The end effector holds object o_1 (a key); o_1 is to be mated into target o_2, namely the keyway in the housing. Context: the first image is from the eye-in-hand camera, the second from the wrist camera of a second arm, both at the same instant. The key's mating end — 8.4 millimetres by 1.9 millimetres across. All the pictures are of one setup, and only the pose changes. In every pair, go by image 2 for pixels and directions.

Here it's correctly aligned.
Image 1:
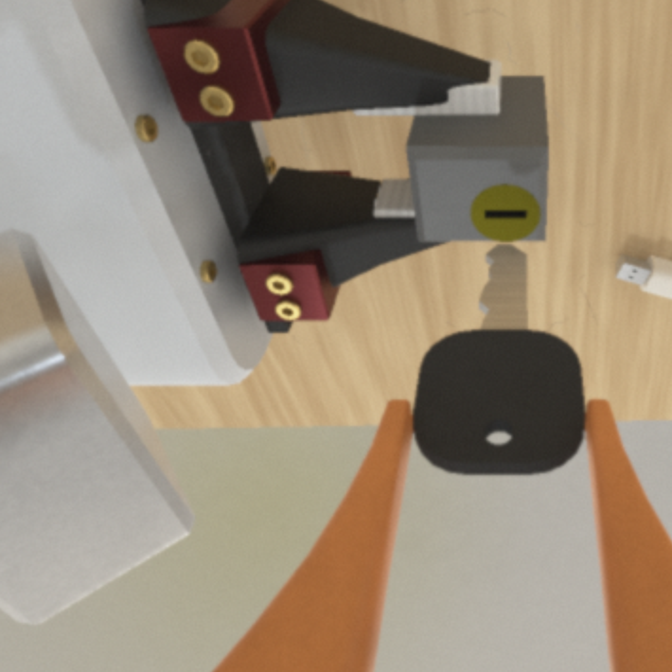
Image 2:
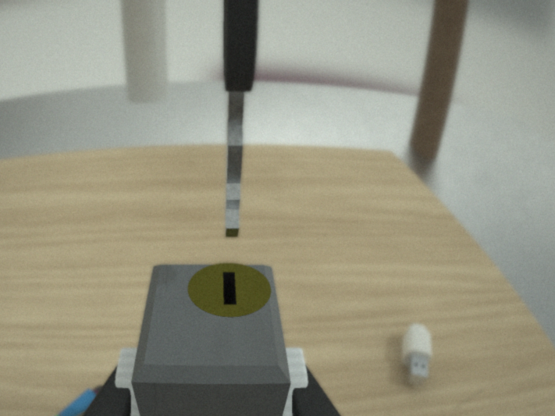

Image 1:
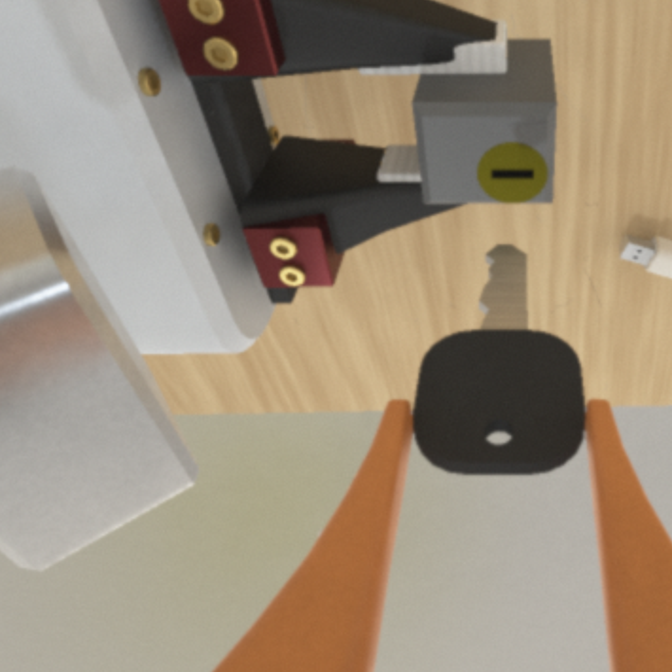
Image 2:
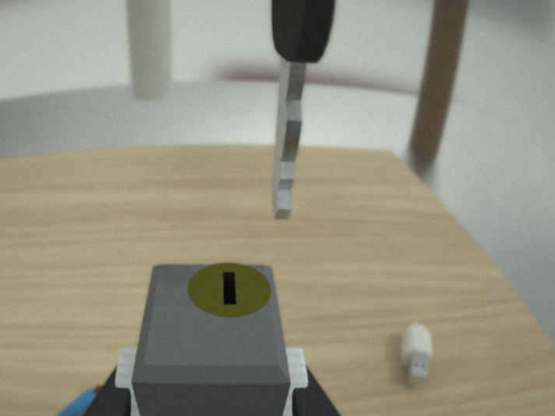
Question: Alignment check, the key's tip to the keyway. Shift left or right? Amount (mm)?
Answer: Left, 7 mm
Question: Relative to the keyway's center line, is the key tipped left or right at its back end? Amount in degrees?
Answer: 0.0°
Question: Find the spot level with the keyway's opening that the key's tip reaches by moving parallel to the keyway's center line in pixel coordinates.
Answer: [270, 293]
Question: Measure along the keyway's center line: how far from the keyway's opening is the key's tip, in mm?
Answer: 15 mm
